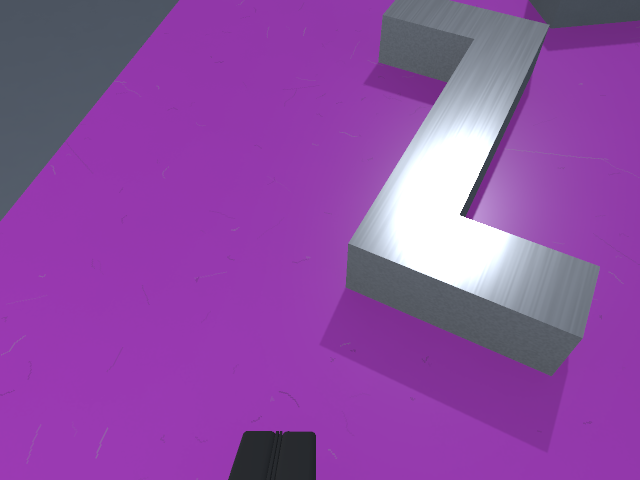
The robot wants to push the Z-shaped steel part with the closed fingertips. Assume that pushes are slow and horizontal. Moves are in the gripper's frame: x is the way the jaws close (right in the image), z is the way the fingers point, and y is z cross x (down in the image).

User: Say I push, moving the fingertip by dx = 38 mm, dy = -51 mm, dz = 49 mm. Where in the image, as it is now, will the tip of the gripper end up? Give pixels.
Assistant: [413, 234]

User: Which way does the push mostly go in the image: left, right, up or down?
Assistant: up

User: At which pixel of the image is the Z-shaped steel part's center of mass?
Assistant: [461, 138]

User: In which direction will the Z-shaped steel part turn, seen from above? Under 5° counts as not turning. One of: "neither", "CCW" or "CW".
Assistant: neither
